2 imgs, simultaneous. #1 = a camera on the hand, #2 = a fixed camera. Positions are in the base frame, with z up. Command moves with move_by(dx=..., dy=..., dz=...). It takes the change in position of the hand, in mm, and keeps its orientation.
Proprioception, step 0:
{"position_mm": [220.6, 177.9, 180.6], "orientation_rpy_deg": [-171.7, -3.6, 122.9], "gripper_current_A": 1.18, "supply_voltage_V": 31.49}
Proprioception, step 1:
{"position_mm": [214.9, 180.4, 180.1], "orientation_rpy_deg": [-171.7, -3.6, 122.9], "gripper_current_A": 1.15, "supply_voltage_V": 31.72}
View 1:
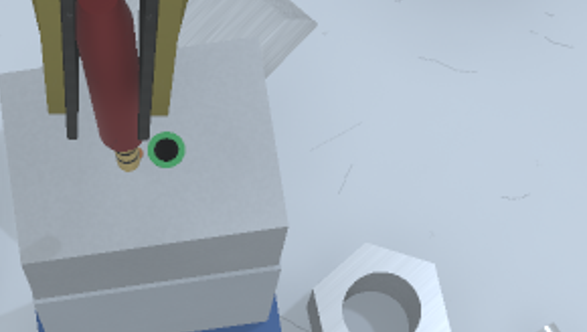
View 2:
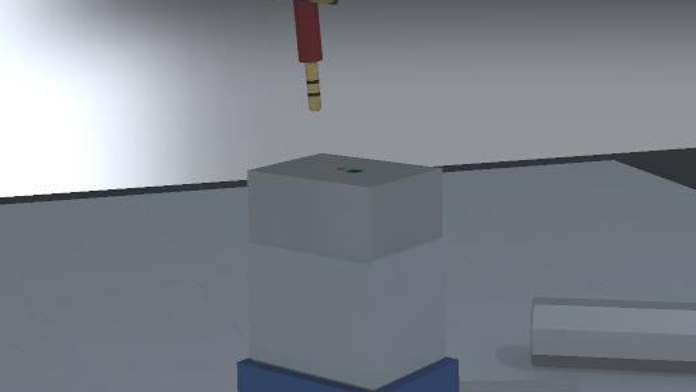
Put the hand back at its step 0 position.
move_by(dx=5.7, dy=-2.5, dz=0.5)
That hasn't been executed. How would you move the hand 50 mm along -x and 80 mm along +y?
move_by(dx=-50.0, dy=80.0, dz=0.0)
